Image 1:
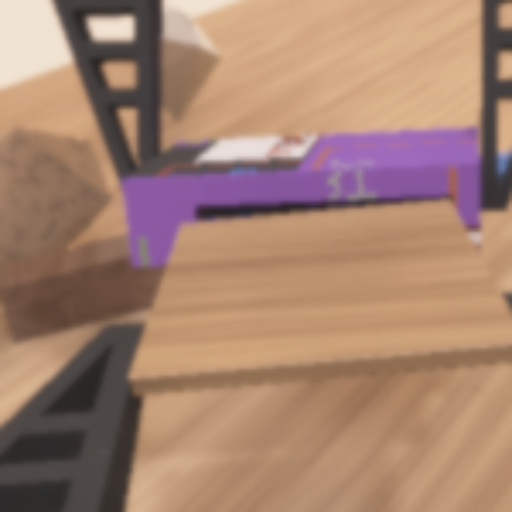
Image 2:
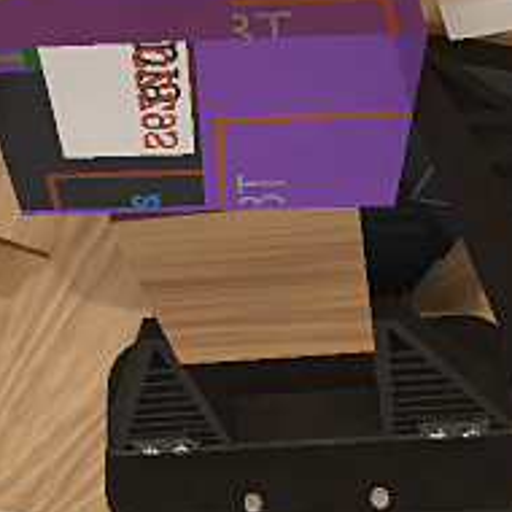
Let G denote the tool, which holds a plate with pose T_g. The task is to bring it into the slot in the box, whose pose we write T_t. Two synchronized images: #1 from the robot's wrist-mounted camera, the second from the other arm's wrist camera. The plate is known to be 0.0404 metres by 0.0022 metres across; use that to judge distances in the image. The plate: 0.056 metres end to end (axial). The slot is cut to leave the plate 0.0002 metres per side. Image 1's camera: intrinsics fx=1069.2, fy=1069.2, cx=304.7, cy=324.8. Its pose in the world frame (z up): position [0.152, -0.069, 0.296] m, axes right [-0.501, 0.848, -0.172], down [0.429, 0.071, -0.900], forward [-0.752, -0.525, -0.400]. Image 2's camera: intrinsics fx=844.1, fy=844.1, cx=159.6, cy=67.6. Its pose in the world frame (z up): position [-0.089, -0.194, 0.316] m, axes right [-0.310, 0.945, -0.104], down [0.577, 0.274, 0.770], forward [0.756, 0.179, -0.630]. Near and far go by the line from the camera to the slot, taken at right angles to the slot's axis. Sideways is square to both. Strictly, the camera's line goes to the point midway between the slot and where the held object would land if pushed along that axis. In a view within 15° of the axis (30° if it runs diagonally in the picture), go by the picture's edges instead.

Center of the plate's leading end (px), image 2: x=229, y=205
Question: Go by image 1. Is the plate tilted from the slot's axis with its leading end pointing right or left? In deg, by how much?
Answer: 9 degrees left
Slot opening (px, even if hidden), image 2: x=228, y=178
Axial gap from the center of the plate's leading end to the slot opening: 6.8 mm
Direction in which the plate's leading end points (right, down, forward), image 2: [-0.23, -0.67, -0.71]
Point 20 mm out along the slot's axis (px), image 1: x=303, y=241
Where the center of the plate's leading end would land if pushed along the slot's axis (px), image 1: x=321, y=208
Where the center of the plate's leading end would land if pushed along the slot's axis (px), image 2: x=228, y=179
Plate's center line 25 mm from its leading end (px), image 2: x=252, y=280
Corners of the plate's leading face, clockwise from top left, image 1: x=181, y=223, x=449, y=199, x=450, y=213, x=183, y=237
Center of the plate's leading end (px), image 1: x=315, y=218
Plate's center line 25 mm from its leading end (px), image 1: x=320, y=271
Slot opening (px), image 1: x=321, y=208
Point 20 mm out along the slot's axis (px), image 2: x=230, y=250
